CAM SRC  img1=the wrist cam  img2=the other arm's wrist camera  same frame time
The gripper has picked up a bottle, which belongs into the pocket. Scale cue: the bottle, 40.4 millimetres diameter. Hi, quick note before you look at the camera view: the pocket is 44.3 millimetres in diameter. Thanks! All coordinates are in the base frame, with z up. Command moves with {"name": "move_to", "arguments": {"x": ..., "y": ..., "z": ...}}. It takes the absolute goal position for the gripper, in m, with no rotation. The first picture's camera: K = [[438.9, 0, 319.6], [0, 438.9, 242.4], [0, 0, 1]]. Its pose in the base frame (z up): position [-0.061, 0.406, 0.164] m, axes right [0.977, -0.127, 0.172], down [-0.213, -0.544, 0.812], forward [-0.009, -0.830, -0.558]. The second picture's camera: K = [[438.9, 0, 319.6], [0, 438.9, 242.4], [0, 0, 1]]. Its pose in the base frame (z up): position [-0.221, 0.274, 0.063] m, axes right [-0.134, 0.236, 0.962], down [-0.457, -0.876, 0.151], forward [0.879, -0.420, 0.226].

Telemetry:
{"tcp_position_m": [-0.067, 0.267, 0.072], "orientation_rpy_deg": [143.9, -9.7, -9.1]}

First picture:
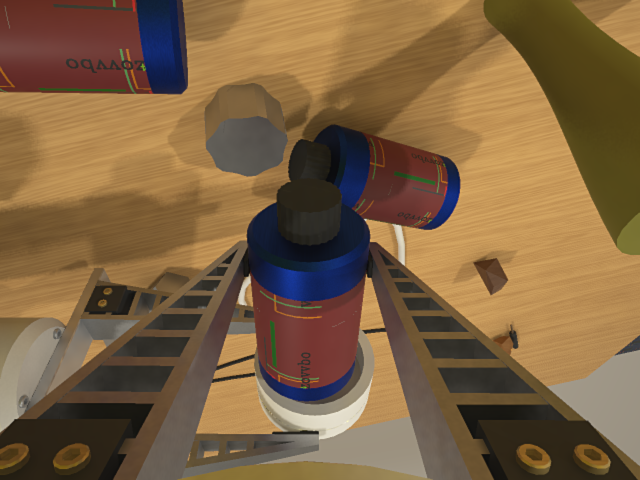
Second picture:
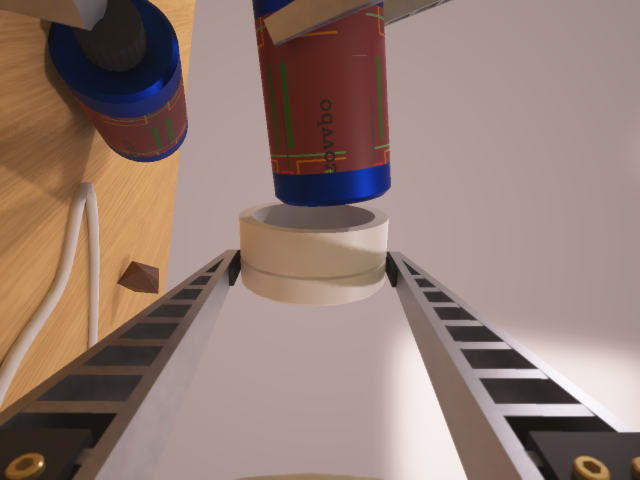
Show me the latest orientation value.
[143.9, -9.7, -9.1]
